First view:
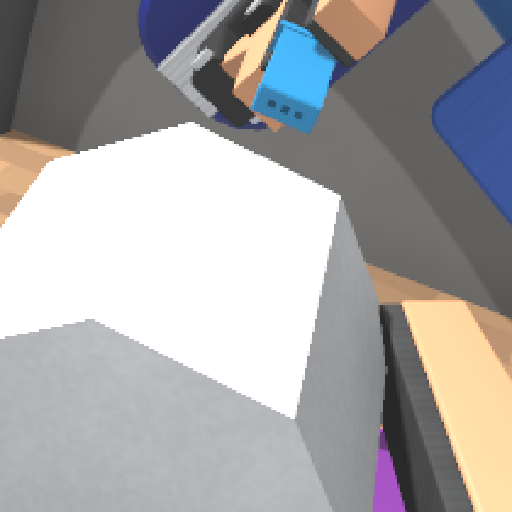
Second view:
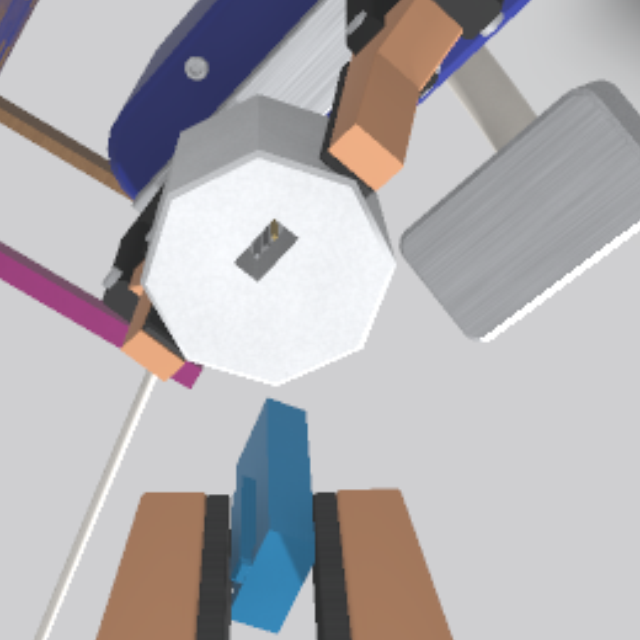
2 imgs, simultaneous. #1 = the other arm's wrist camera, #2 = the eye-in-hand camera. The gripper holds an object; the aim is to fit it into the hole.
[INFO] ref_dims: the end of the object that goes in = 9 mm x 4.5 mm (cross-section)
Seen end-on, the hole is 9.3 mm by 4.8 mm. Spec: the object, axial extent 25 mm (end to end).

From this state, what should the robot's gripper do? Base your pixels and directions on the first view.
Roll the object 19° clockwise, as seen from its back end. Move the object 0.6 mm right and 0.7 mm away from the camera. Then slide it straight in.
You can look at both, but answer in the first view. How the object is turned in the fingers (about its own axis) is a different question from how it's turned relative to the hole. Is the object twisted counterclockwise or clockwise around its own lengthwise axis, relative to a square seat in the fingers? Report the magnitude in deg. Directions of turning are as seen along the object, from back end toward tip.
22° clockwise
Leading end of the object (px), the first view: (285, 109)
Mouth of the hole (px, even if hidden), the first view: (218, 325)
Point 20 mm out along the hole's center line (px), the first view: (251, 225)
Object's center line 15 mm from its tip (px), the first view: (299, 69)
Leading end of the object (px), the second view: (271, 436)
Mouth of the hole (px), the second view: (266, 250)
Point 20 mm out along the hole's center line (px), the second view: (266, 308)
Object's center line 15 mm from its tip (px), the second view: (272, 518)
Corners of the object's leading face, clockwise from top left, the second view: (266, 395), (306, 409), (274, 475), (236, 462)
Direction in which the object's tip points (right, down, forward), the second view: [-0.01, -0.43, 0.90]
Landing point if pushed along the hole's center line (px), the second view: (267, 256)
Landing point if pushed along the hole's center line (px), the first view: (213, 317)
